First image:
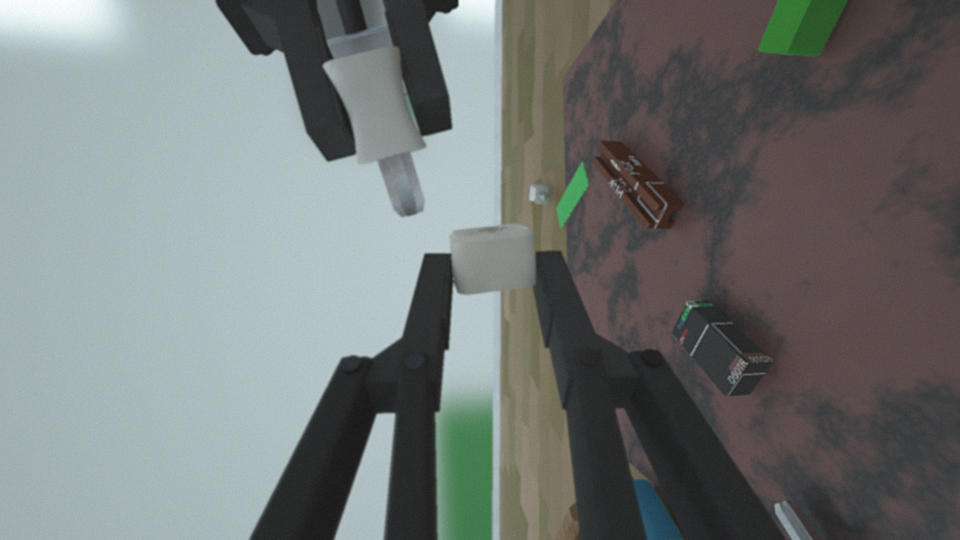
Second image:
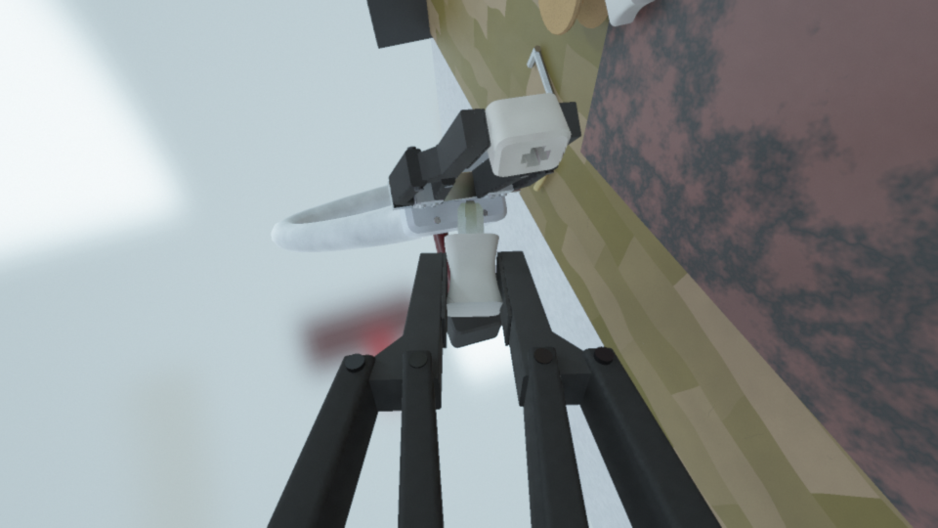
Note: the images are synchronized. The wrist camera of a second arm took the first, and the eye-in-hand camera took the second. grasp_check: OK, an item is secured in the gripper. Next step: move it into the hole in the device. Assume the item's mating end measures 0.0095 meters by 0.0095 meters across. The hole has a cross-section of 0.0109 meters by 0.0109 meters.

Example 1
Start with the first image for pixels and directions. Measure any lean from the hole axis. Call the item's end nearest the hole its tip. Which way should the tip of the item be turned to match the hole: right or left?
Left
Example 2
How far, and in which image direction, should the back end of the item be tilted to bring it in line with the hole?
10° to the right
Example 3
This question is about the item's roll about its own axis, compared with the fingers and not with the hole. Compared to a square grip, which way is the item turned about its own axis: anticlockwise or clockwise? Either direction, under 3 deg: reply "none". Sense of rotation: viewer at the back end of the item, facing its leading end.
none
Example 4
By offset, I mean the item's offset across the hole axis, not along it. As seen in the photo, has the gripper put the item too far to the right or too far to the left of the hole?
It has put it too far to the left.
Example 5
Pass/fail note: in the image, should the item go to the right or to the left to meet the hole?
To the right
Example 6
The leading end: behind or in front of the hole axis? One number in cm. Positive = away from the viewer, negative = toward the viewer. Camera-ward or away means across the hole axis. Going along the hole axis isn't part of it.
-1.30
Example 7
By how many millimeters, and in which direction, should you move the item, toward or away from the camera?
13.0 mm away from the camera
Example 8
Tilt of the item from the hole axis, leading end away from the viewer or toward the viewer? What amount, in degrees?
away, 4 deg
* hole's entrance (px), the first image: [493, 229]
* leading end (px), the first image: [412, 214]
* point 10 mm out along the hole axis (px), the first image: [491, 199]
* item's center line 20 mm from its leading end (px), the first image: [390, 145]
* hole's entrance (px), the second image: [535, 157]
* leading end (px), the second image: [469, 204]
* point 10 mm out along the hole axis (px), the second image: [543, 179]
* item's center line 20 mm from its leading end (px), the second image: [471, 253]
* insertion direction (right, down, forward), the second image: [-0.20, -0.91, 0.37]
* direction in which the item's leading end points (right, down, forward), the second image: [-0.03, -0.94, 0.34]
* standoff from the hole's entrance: 0.89 cm
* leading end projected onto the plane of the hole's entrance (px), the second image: [465, 185]
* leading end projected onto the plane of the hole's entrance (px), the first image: [416, 243]
